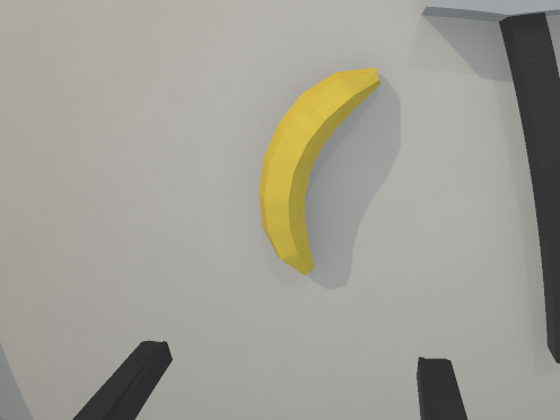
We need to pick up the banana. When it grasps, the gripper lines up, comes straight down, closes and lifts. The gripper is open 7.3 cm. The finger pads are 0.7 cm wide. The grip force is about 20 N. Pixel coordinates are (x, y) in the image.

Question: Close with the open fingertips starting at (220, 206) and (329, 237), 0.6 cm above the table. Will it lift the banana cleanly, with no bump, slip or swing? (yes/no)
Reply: yes
